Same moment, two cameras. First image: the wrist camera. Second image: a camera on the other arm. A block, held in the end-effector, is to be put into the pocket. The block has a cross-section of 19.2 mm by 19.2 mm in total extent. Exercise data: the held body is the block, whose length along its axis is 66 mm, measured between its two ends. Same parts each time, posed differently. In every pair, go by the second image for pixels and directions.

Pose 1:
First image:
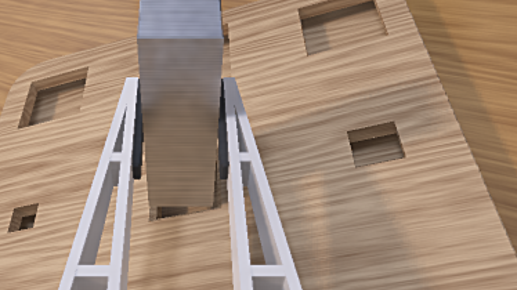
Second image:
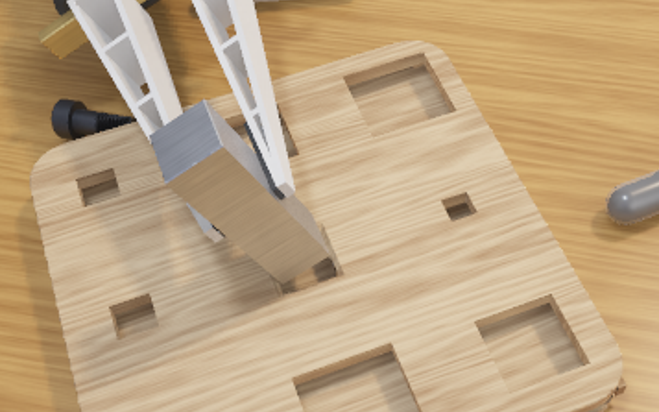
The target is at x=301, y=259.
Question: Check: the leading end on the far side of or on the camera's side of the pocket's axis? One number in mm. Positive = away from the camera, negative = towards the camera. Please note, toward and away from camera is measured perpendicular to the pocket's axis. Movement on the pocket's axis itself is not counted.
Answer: 1.8

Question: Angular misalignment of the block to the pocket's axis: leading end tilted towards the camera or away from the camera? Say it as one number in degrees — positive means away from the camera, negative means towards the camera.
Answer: 1
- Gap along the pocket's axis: 3.9 mm

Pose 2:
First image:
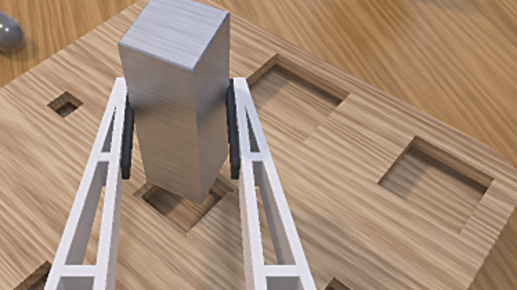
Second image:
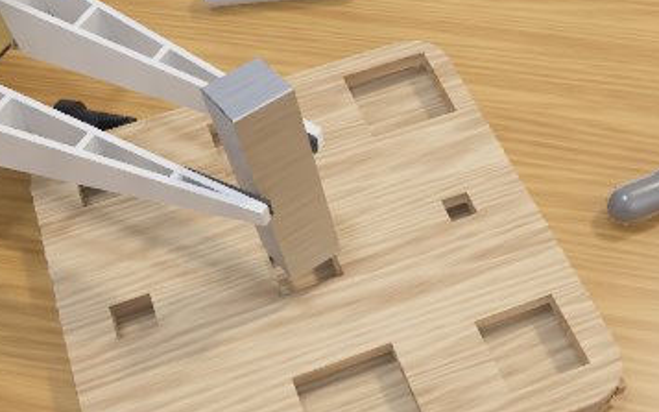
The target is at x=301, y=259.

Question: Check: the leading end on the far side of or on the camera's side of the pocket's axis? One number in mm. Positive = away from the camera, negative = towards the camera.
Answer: -2.7

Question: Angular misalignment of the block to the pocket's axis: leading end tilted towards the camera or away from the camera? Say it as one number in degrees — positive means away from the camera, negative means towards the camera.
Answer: -8
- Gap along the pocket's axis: 9.1 mm

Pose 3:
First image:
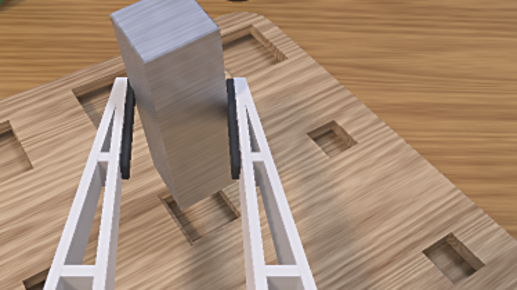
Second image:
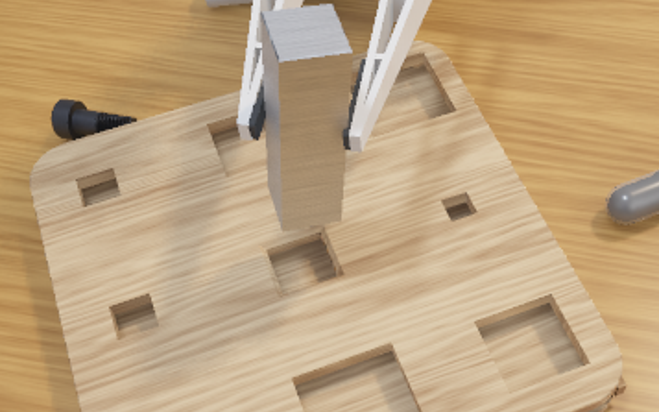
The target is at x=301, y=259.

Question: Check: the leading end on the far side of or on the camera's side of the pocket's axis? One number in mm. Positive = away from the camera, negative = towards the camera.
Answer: 3.4

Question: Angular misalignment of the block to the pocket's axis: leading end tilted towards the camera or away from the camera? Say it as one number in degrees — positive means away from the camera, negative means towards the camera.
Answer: -1
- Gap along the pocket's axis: 24.6 mm

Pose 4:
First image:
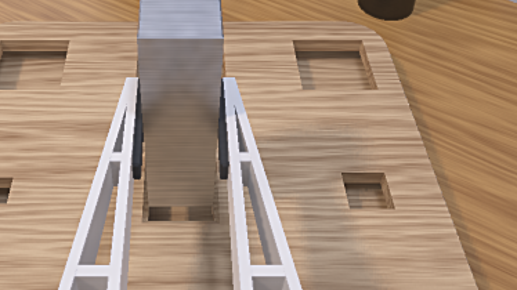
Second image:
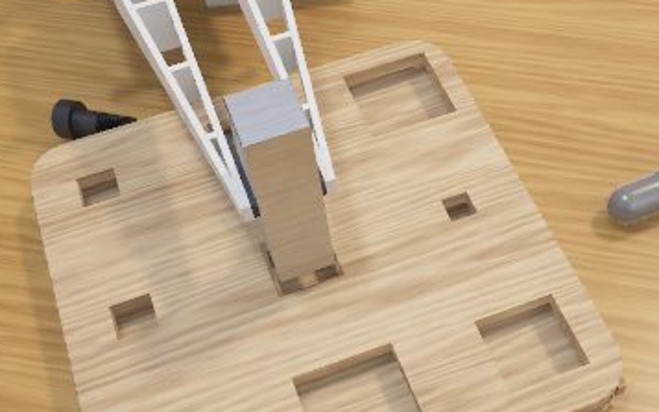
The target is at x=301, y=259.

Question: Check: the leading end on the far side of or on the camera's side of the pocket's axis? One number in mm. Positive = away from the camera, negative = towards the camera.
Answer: 0.0

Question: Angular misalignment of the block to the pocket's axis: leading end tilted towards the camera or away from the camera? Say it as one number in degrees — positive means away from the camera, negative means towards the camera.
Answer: 0
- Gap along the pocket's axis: 4.9 mm

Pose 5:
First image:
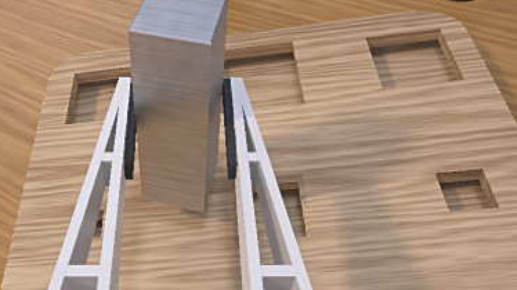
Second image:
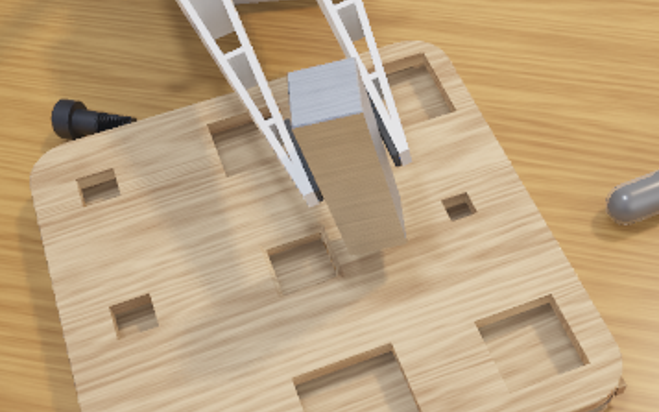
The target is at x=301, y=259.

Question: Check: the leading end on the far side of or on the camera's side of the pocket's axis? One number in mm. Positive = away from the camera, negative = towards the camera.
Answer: 0.4

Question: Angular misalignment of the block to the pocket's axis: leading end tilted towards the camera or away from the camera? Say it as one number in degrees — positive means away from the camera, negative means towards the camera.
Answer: 2
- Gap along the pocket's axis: 11.7 mm
